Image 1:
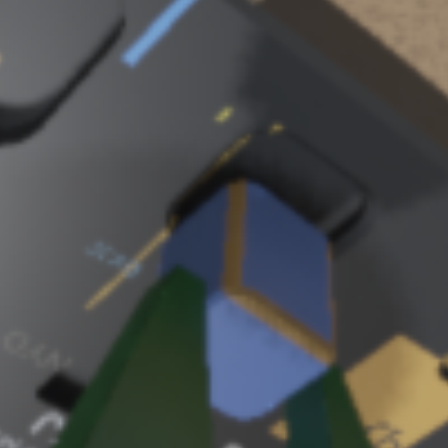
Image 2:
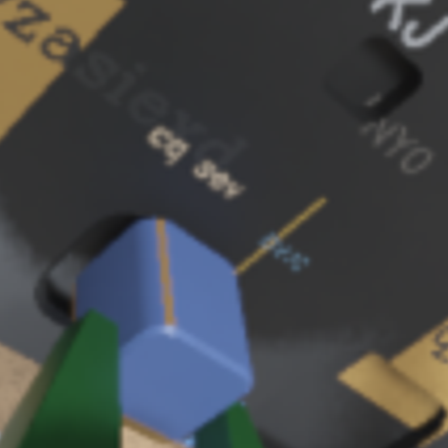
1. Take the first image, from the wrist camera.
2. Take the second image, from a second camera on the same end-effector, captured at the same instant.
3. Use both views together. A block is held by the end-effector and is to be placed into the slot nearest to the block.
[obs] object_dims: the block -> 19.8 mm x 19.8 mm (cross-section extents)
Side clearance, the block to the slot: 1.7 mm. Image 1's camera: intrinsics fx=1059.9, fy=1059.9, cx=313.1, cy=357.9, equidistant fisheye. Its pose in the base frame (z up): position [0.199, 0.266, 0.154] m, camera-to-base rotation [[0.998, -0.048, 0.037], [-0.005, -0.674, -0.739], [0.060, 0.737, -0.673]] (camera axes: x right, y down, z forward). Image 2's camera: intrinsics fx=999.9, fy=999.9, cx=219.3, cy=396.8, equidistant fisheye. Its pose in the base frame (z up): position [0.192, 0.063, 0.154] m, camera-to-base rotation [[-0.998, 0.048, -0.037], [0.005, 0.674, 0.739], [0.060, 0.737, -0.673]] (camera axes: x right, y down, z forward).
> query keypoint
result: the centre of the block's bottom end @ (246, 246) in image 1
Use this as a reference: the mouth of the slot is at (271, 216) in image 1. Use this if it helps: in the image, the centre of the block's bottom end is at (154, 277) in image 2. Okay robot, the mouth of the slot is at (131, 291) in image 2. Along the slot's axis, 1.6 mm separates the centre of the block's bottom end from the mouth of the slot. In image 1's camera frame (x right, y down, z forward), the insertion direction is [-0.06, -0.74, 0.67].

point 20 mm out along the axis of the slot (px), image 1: (276, 314)
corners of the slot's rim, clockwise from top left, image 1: (159, 224), (264, 124), (383, 210), (277, 297)
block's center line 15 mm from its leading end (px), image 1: (243, 316)
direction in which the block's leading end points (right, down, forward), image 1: [-0.02, -0.71, 0.70]
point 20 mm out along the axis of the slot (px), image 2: (131, 384)
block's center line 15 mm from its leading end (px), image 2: (160, 347)
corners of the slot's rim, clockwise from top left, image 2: (28, 299), (121, 208), (235, 285), (140, 364)
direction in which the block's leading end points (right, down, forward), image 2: [-0.10, -0.76, 0.64]
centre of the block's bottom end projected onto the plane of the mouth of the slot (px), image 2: (154, 270)
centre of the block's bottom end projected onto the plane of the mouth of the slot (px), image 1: (246, 239)
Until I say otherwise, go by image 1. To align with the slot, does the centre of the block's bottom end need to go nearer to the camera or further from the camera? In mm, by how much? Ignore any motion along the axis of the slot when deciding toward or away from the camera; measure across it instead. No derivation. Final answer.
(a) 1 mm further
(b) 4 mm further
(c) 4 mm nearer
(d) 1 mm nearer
c
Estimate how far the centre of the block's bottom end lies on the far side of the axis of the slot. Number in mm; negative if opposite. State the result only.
4
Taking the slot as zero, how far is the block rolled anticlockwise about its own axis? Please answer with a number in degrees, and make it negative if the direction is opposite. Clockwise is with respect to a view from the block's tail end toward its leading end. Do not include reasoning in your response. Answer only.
-2
